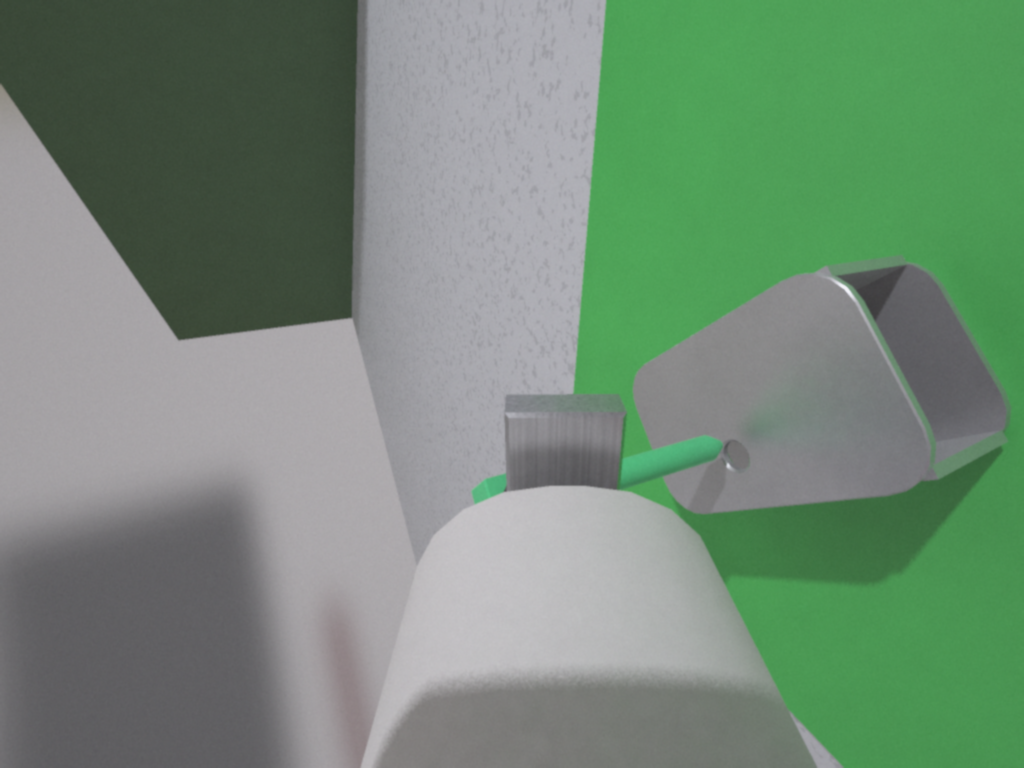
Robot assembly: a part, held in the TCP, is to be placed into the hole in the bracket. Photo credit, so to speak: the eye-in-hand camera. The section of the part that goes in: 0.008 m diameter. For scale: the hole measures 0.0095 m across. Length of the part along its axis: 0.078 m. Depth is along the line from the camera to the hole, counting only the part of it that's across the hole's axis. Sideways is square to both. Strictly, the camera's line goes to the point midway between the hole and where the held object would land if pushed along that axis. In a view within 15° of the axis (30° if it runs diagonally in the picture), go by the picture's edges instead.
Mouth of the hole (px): (734,456)
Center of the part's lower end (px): (719,444)
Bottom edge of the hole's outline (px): (741,470)
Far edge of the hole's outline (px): (723,459)
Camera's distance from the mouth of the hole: 16.2 cm
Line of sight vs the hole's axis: 43.7 deg
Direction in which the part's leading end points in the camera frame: [0.91, -0.18, 0.37]
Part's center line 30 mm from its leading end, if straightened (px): (644,470)
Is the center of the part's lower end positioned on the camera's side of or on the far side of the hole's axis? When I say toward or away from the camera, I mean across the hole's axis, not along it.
Camera's side
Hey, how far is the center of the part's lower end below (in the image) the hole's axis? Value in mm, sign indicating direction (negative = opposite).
-5
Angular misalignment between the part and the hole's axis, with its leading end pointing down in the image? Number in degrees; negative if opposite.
+1.9
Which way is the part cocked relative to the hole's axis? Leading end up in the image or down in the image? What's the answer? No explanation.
Down
